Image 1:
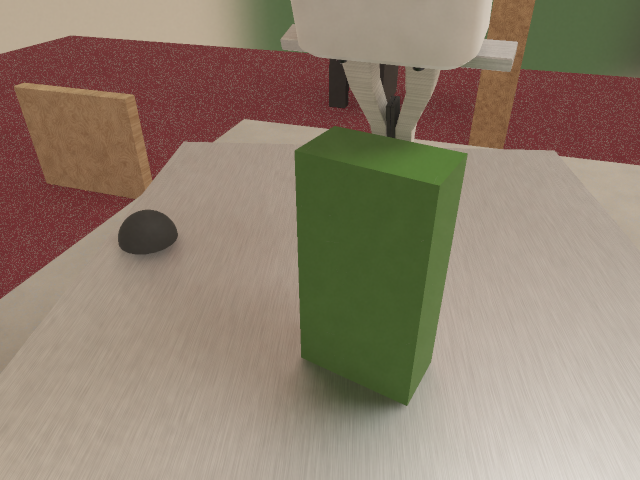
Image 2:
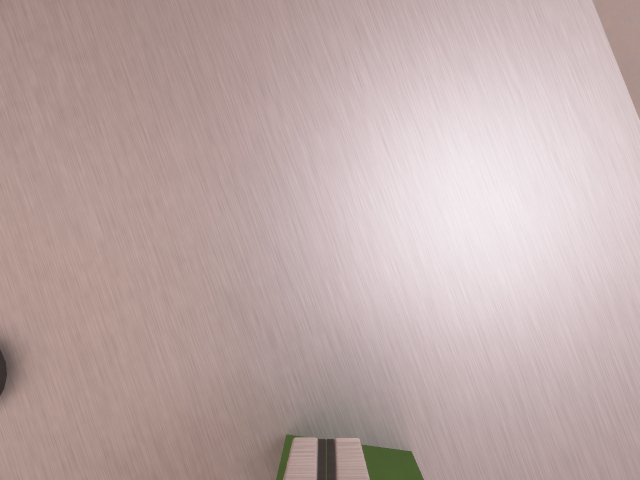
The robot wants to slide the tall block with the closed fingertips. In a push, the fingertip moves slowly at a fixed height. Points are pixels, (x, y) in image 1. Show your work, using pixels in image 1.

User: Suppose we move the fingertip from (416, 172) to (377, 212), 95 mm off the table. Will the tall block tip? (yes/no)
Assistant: Center of mass: (372, 270)
The push is 95 mm up, and the edge of the base is 17 mm past the center of mass.
Tipping takes table friction over about 0.2, and most tables have more.
Answer: yes
